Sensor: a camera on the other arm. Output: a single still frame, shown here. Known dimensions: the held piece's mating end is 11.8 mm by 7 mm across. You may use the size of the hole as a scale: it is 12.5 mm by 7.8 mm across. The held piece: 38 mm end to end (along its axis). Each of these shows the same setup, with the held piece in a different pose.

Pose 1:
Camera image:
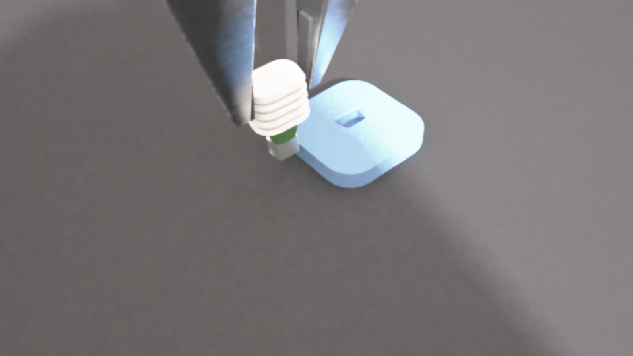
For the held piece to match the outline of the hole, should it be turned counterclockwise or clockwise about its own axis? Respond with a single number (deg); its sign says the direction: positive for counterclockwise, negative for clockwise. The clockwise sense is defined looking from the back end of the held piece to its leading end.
7
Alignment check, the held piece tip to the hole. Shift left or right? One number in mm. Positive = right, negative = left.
27
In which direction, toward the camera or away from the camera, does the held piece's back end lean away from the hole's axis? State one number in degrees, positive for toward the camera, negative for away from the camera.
5
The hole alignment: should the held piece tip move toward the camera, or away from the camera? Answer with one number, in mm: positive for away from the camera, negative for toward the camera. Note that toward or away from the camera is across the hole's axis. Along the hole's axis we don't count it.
19
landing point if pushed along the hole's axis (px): (286, 152)

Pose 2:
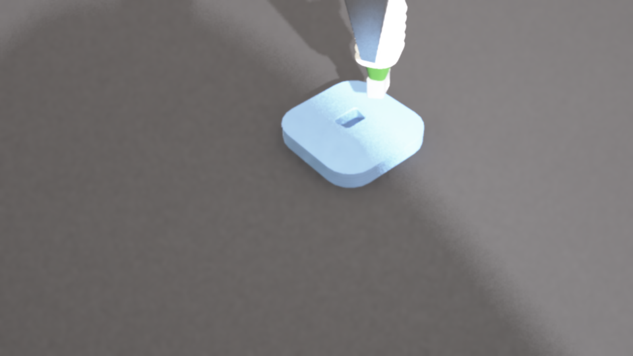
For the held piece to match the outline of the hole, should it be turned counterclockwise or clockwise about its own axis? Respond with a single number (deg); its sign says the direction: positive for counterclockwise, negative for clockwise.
-30
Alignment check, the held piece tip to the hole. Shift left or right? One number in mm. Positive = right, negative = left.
-11
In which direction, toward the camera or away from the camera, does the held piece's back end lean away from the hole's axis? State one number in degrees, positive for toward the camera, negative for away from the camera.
2
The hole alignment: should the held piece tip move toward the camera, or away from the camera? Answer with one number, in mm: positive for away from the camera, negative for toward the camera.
-6
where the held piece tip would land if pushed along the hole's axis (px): (377, 109)

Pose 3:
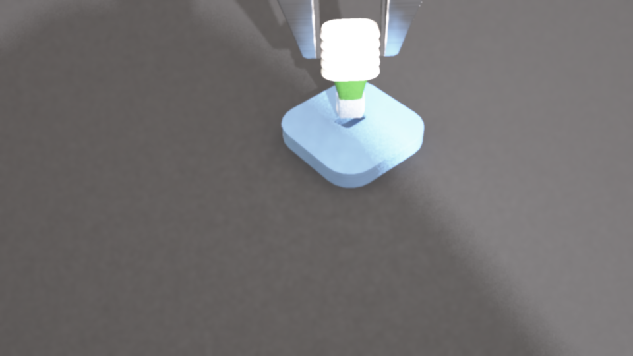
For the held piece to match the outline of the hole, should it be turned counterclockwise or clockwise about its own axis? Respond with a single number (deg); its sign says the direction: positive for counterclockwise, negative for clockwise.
40
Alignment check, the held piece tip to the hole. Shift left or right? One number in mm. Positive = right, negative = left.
0
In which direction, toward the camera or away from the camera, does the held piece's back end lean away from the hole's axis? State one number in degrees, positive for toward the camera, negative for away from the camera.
-8
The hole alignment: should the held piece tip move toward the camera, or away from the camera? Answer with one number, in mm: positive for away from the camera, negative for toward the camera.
0
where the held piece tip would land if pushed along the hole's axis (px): (350, 118)

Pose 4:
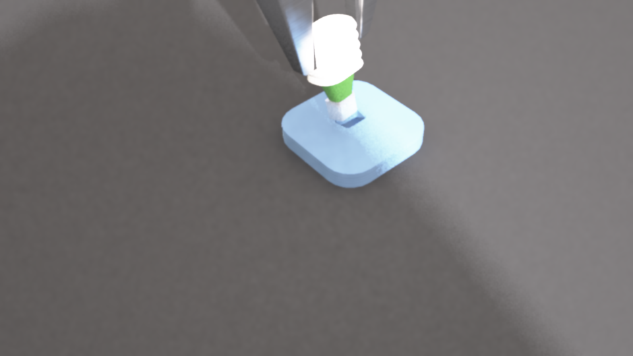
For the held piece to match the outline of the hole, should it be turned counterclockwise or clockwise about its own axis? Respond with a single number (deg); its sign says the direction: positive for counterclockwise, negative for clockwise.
-7
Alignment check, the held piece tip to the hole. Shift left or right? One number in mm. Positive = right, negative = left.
3
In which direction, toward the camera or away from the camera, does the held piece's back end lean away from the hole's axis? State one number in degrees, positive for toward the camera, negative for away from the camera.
-7
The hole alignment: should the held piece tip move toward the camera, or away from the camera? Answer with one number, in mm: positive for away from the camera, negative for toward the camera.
4
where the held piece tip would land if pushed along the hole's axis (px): (344, 124)

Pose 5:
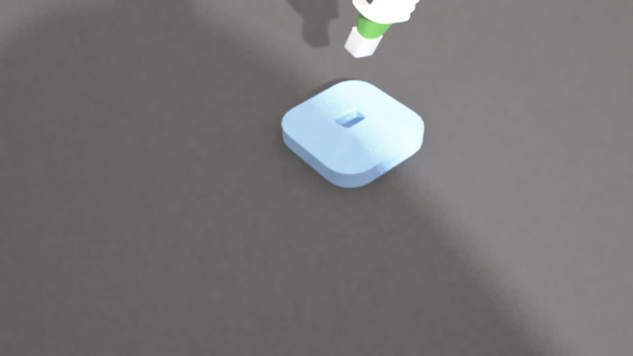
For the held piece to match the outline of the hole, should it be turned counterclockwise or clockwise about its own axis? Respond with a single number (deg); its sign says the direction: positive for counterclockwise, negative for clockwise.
5
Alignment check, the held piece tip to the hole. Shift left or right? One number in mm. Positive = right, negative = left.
-3
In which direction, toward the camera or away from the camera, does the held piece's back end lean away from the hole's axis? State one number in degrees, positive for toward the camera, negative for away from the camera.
2
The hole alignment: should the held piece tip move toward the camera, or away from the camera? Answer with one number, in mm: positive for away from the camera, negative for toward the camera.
-3
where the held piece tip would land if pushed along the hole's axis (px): (358, 113)

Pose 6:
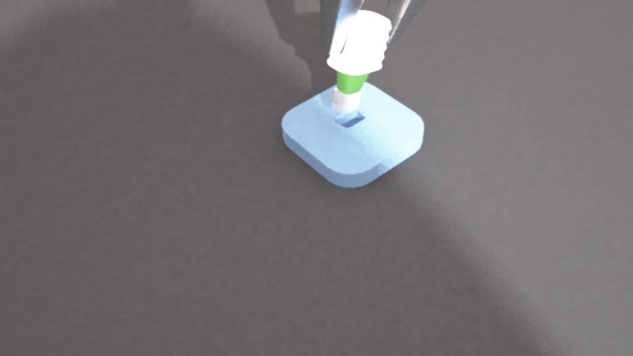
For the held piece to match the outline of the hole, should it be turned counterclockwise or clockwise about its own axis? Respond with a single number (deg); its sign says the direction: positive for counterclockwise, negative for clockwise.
-4
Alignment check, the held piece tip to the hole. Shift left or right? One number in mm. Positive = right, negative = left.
2
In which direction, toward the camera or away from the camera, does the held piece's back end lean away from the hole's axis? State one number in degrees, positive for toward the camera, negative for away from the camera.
-11
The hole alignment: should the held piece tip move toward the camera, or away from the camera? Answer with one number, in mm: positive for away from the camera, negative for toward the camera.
1
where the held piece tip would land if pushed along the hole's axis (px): (344, 119)

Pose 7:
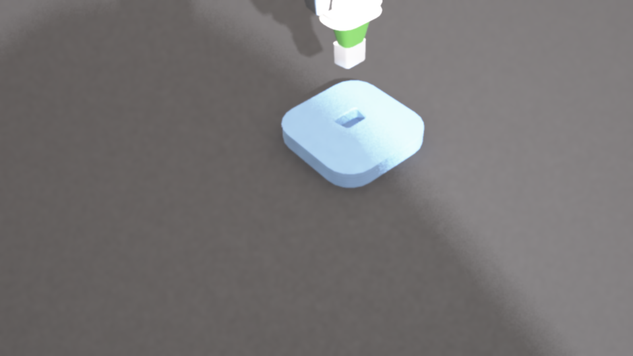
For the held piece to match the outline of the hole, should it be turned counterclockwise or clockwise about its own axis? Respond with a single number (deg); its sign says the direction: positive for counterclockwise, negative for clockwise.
0
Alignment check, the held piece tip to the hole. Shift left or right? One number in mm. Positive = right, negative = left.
0
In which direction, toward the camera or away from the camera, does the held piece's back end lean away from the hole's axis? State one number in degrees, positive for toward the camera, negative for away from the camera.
0
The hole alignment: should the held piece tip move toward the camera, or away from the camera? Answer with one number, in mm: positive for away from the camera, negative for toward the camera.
0
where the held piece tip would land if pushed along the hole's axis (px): (350, 118)

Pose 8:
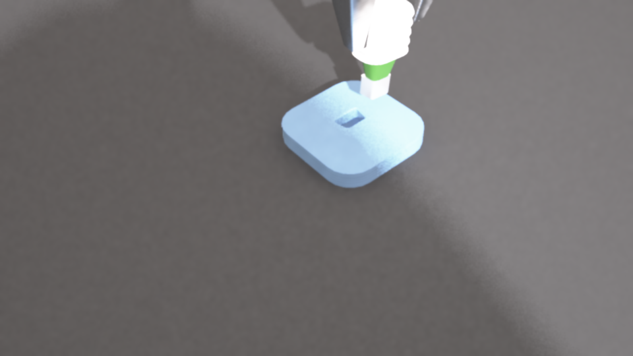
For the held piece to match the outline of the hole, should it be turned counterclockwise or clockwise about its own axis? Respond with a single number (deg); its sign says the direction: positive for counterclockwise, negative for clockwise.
1
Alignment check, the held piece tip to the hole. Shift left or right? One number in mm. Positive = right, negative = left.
-10
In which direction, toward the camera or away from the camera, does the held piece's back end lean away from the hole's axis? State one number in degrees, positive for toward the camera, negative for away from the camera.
-3
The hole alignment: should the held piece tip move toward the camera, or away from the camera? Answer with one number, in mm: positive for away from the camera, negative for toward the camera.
-7
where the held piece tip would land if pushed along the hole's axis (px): (374, 107)
